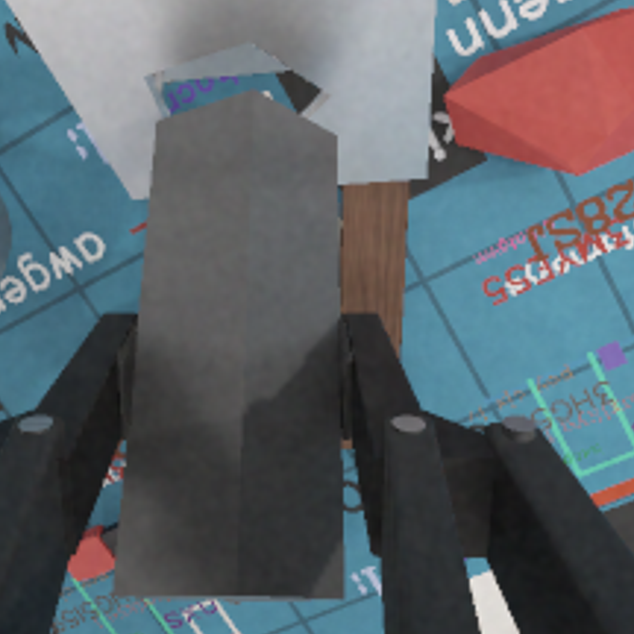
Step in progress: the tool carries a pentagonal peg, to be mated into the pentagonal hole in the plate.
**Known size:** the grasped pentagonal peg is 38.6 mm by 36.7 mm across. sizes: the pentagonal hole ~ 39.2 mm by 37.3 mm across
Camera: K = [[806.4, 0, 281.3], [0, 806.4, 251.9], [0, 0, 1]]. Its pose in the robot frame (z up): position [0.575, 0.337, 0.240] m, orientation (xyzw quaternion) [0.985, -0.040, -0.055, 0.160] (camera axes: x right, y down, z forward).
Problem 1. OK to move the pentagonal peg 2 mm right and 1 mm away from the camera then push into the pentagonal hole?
No. That move goes the wrong way. Turn the pentagonal peg 3 deg clockwise, as seen from its tail end. Shift the pentagonal peg 2 mm left and 1 mm away from the camera. Then push it straight in.
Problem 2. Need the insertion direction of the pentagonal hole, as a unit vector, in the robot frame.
[0.00, 0.73, -0.69]
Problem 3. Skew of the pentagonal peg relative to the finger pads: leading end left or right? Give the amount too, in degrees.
right, 1 deg
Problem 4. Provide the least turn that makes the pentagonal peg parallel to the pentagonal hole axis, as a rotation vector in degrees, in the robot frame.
[0, 1, 1]
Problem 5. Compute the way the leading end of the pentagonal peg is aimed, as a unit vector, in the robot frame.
[0.02, 0.73, -0.68]
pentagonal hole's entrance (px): (235, 104)
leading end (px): (245, 143)
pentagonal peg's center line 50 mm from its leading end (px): (237, 363)
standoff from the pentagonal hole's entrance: 11 mm
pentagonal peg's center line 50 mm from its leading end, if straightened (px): (241, 363)
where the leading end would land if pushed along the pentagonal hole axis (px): (246, 102)
